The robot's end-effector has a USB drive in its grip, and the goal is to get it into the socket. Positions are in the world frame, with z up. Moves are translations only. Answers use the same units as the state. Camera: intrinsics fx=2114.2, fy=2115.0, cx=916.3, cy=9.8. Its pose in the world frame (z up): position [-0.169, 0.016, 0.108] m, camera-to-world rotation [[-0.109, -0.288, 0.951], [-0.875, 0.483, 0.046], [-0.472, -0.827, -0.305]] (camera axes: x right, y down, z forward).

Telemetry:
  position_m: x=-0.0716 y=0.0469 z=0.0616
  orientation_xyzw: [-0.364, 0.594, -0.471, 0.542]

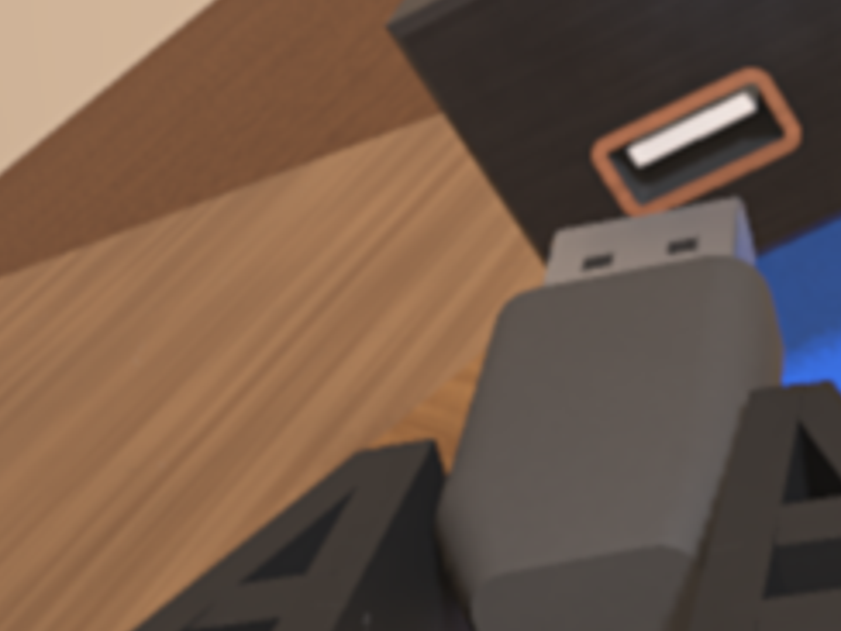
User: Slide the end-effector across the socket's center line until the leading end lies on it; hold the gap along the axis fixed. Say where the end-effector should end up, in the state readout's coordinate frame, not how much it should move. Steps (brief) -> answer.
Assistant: Now at x=-0.0716 y=0.0469 z=0.0616
Move by x=0.0000 y=0.0002 z=-0.0009
x: -0.0716 + 0.0000 = -0.0716
y: 0.0469 + 0.0002 = 0.0471
z: 0.0616 - 0.0009 = 0.0607
Answer: x=-0.0716 y=0.0471 z=0.0607
